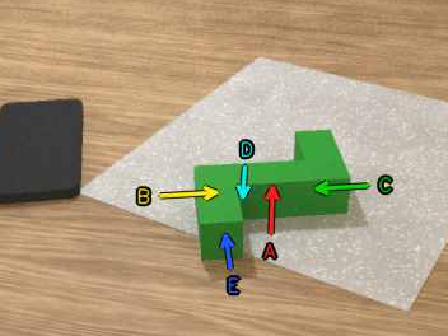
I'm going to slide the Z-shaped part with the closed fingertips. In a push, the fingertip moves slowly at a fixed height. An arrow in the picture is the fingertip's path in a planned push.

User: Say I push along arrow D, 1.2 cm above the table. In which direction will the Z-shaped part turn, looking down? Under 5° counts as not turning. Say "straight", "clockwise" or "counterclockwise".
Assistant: counterclockwise
